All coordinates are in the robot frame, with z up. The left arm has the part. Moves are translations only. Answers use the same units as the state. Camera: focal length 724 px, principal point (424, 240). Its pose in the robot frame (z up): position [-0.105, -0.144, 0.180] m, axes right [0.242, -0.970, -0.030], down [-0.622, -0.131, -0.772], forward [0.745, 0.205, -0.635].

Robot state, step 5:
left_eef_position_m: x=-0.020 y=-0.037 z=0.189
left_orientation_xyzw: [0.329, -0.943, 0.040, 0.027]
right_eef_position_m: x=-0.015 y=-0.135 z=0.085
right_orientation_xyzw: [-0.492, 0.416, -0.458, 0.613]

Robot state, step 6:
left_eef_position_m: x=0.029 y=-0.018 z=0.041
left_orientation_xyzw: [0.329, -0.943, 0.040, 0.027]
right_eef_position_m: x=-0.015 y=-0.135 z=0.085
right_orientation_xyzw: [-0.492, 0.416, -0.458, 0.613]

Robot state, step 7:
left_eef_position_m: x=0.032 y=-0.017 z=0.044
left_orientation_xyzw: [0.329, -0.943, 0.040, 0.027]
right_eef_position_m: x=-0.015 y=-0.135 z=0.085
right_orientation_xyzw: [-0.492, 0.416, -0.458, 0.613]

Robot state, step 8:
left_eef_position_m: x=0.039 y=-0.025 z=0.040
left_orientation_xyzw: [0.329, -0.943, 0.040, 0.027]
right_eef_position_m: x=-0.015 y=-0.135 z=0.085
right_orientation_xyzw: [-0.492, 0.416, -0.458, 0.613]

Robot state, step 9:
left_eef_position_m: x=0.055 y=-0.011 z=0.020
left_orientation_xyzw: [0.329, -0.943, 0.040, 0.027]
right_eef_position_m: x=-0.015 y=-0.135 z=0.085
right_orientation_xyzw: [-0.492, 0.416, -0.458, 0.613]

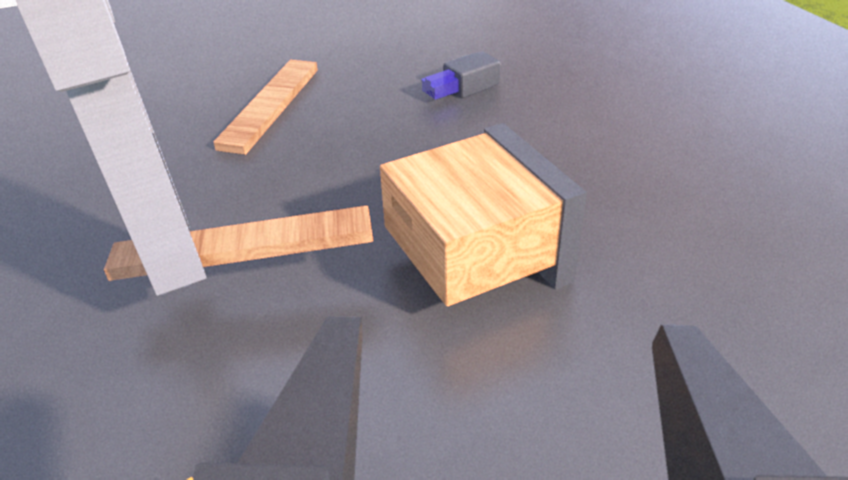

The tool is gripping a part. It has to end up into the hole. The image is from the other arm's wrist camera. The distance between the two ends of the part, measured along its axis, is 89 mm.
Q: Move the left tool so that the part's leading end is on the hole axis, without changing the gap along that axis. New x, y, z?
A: x=0.052 y=-0.013 z=0.023
